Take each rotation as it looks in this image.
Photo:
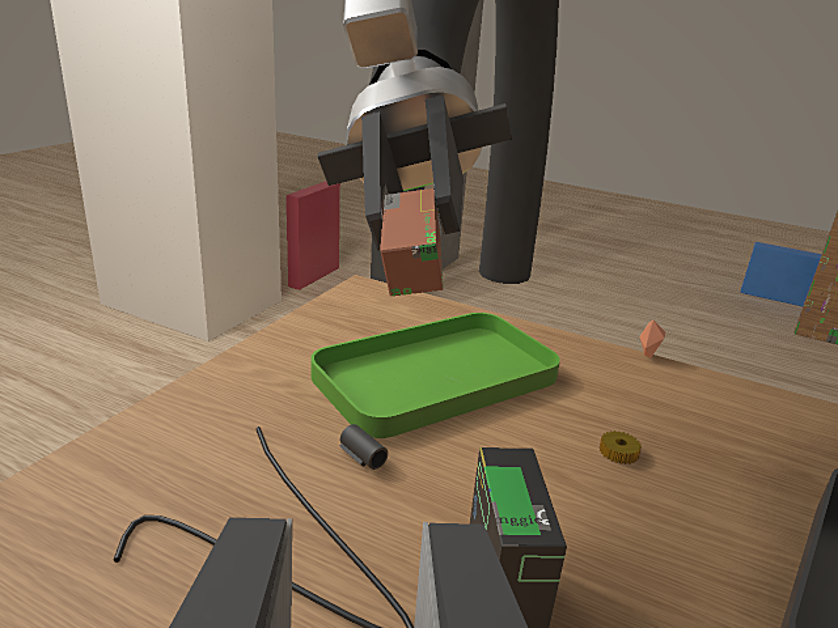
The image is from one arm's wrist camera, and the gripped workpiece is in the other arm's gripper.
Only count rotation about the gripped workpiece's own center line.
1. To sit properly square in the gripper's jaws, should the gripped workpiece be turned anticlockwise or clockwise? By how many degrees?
6 degrees anticlockwise
